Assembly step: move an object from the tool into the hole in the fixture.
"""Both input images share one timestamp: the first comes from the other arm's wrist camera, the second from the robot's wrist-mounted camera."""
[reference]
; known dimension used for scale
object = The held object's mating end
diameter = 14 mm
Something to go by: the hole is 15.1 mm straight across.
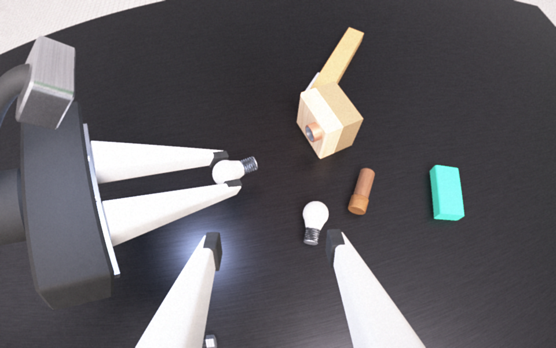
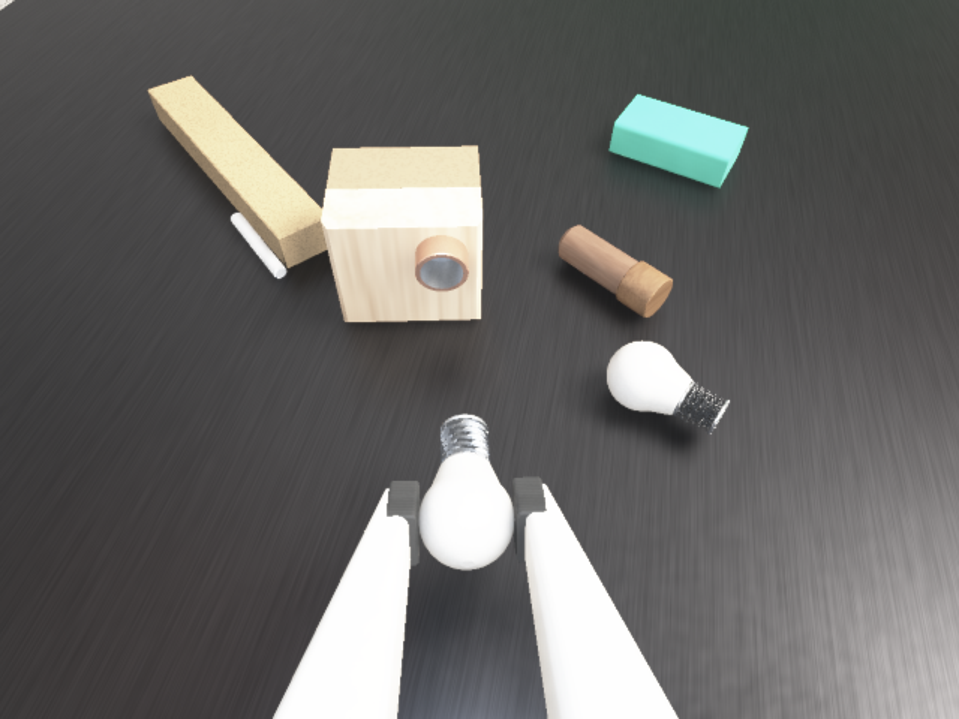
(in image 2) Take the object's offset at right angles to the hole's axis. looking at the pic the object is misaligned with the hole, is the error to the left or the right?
to the right
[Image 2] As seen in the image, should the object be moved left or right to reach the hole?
Left
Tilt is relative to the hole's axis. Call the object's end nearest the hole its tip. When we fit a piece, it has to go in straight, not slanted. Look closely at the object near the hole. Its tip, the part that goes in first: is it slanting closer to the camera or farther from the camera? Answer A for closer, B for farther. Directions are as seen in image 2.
B
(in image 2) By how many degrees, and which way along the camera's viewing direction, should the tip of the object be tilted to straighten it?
6° toward the camera
